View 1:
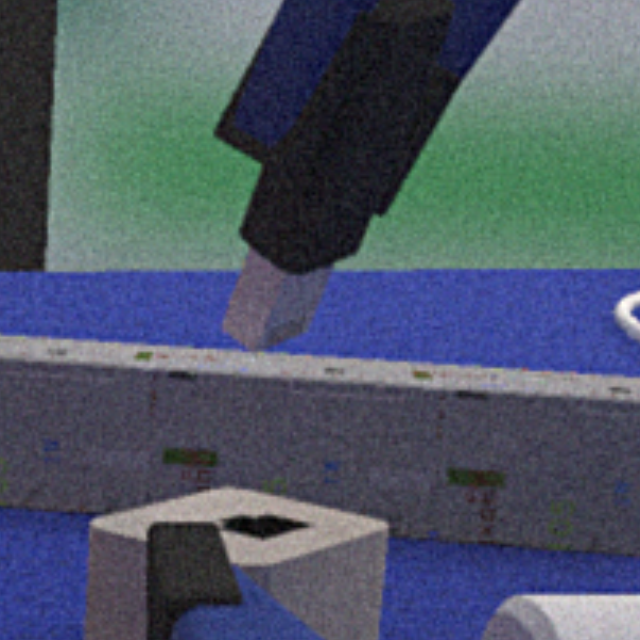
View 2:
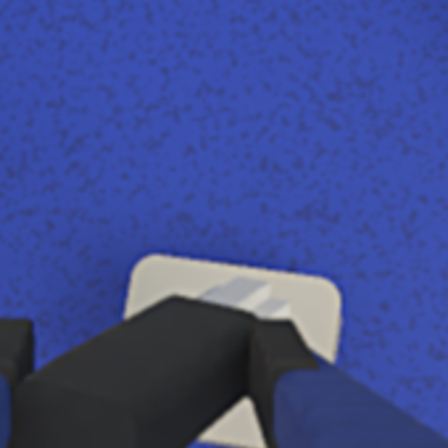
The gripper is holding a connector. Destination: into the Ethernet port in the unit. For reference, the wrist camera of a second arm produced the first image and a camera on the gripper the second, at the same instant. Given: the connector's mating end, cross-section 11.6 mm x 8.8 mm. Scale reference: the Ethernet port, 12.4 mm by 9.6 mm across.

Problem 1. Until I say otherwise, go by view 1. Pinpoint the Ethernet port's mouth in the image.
(265, 526)
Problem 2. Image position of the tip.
(264, 330)
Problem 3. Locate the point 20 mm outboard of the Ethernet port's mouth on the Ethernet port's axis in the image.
(276, 385)
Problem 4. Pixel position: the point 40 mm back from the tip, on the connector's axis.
(361, 80)
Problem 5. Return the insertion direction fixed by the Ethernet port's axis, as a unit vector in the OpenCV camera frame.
[-0.05, 0.97, 0.24]
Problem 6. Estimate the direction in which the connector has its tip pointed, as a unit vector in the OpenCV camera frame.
[-0.23, 0.72, 0.66]
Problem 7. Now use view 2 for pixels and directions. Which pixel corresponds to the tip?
(251, 314)
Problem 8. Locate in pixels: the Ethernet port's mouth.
(228, 371)
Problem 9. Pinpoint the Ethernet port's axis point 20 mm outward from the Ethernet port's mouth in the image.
(214, 356)
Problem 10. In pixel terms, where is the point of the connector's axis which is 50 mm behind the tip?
(79, 432)
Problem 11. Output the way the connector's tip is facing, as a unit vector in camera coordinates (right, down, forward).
[0.45, -0.26, 0.85]
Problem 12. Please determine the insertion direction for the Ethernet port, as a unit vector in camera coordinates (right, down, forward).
[0.18, 0.17, 0.97]
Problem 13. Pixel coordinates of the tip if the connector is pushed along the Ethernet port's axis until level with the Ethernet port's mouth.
(264, 340)
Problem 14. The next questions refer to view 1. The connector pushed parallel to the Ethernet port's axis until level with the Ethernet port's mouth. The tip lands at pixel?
(250, 512)
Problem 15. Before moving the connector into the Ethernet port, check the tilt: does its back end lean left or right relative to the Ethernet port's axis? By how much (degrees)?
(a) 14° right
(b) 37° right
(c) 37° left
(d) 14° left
a
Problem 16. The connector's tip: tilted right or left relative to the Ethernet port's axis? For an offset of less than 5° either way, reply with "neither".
left
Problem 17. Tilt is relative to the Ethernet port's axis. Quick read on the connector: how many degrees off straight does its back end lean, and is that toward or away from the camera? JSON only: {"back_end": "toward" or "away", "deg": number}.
{"back_end": "toward", "deg": 27}
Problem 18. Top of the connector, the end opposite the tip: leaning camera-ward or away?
Camera-ward
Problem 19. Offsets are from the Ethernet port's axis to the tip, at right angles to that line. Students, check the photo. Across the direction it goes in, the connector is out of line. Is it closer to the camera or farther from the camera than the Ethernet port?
Farther
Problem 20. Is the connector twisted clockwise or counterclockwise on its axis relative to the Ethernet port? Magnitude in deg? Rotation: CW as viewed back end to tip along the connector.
clockwise, 3°
